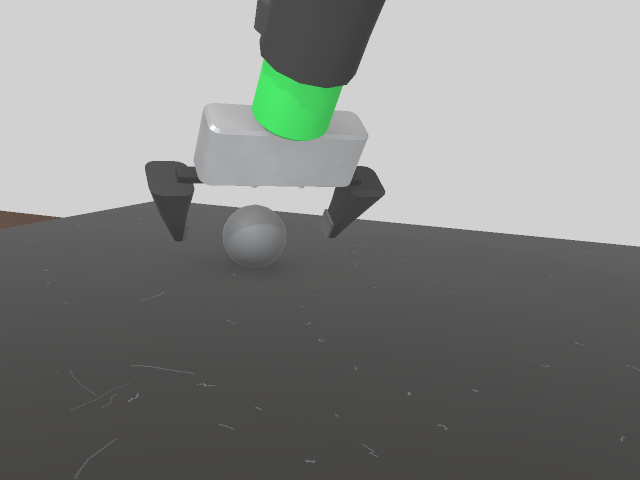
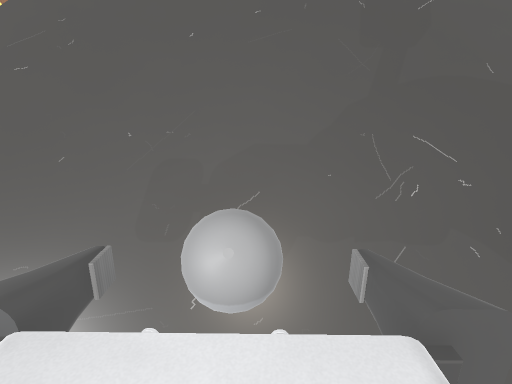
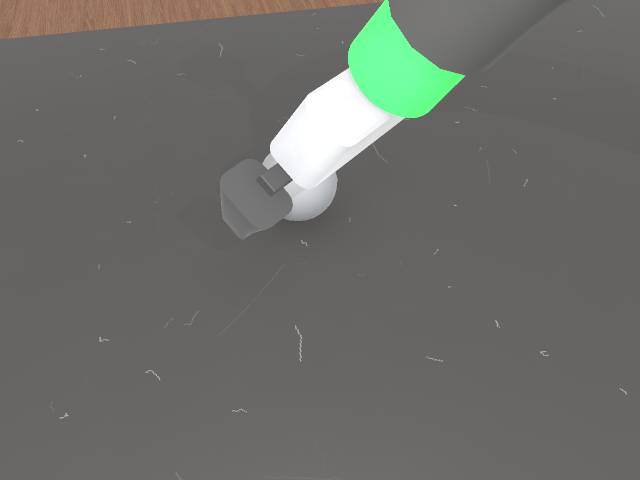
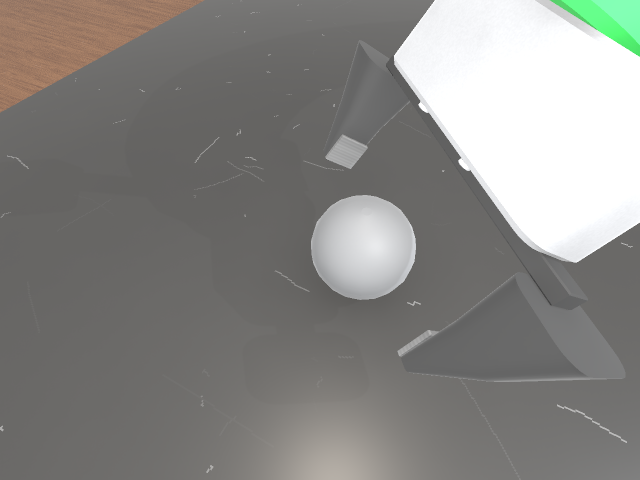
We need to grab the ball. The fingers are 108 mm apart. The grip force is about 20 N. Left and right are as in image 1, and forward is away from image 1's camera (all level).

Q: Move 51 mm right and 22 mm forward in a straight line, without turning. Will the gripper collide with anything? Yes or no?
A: Yes
